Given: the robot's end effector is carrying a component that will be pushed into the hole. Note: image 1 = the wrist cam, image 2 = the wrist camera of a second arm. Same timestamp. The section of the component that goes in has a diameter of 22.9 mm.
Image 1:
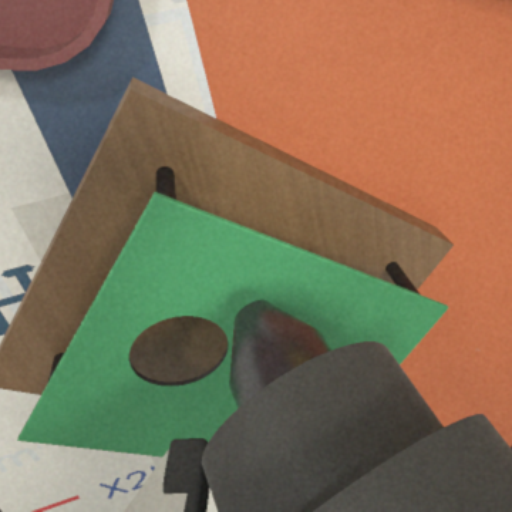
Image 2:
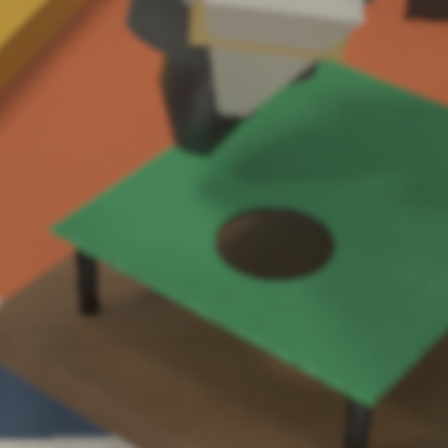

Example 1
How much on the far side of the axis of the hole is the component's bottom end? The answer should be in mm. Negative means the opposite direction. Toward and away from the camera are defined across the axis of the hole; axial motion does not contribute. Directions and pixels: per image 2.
20.2
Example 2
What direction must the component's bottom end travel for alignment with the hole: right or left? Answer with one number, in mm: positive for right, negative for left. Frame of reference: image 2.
18.2
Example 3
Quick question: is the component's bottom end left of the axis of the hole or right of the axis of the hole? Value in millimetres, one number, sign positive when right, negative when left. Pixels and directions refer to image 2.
-18.2
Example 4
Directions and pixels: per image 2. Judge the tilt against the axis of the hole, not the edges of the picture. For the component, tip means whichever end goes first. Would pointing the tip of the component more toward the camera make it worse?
Yes
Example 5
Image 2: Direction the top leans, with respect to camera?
Away from the camera.
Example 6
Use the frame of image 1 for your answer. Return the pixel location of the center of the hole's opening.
(180, 352)
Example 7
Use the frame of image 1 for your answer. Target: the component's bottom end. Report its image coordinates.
(252, 313)
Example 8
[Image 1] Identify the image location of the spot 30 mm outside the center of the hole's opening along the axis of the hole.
(186, 465)
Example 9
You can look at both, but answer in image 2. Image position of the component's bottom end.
(193, 147)
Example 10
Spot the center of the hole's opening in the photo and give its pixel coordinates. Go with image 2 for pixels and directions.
(275, 242)
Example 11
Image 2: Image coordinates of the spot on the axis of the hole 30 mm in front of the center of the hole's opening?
(280, 124)
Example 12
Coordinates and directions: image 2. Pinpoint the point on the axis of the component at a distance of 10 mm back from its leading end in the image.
(204, 105)
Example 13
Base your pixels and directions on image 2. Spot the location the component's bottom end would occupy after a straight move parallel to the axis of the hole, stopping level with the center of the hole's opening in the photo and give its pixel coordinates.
(193, 185)
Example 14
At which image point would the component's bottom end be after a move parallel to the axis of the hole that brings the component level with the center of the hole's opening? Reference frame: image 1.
(245, 284)
